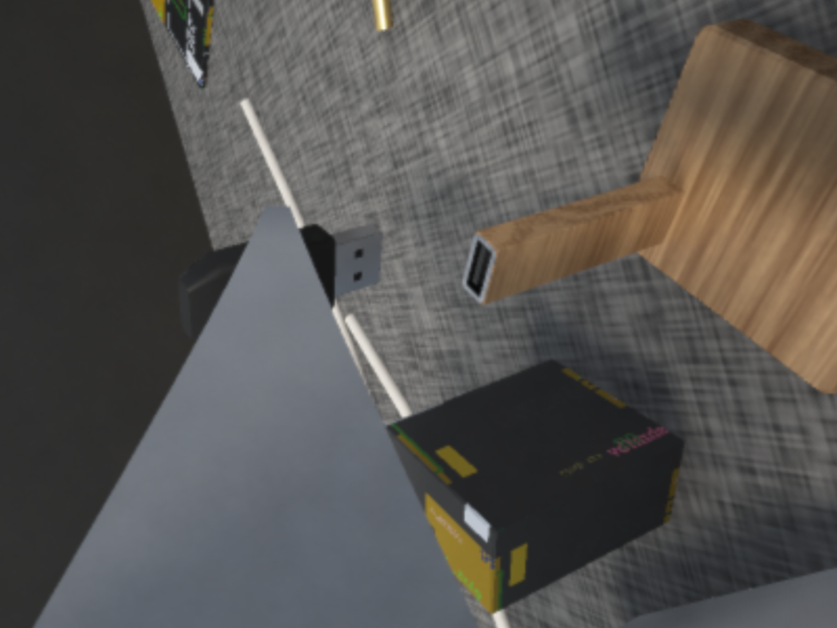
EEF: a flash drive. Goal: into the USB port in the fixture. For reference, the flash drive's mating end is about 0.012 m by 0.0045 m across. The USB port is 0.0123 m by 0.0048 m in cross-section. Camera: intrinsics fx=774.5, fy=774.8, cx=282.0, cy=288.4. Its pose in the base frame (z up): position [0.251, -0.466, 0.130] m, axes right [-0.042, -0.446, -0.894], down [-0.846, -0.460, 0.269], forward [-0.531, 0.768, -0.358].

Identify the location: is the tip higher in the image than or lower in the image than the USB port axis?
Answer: Higher
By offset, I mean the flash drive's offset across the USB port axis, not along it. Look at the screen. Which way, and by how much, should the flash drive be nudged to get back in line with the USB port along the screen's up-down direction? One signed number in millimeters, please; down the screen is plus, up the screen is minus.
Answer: +9.3 mm
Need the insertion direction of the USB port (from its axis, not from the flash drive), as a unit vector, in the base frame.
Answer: [0.00, 0.00, -1.00]
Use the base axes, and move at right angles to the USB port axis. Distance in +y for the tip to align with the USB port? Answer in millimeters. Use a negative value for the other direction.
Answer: -9.7
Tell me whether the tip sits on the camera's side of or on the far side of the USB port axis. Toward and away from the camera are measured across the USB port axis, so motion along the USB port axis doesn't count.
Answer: Far side
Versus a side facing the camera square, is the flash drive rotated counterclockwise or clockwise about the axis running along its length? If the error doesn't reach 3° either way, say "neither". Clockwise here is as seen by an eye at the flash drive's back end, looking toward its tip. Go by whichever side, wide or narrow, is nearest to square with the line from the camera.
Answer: Clockwise
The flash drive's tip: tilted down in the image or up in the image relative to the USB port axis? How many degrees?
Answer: 0°
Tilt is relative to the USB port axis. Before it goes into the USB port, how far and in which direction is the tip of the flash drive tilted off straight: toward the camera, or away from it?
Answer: 3° away from the camera
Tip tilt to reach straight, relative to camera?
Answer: 3° toward the camera.
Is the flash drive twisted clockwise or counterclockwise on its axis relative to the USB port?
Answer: Counterclockwise
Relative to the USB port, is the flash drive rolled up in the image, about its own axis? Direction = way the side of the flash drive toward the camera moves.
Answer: Yes
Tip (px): [375, 253]
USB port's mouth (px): [478, 269]
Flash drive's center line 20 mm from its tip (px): [290, 278]
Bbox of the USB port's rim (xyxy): [465, 238, 492, 298]
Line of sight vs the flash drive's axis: 59°
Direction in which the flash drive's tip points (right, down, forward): [0.88, -0.26, 0.41]
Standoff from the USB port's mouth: 19.0 mm
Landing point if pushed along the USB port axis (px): [451, 230]
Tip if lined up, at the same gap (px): [401, 294]
